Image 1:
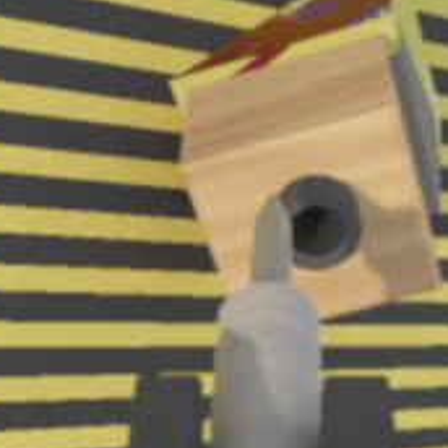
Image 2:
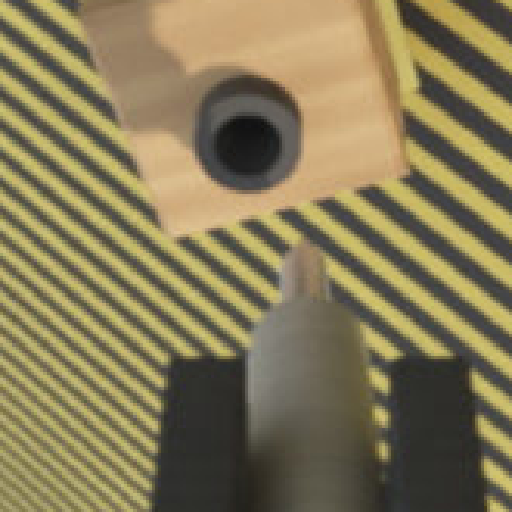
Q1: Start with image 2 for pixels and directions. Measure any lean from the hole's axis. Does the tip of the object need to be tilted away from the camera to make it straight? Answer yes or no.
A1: no
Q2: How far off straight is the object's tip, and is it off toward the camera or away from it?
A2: 7°, away from the camera
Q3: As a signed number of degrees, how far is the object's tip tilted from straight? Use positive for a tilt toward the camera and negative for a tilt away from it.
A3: -7°
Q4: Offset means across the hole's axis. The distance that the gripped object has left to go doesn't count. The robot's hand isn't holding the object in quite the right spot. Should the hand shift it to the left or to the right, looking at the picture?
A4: It should shift it to the left.
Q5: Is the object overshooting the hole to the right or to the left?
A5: right
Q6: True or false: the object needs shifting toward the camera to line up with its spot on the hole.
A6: True
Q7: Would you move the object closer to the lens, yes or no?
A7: Yes
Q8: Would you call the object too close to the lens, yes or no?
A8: No
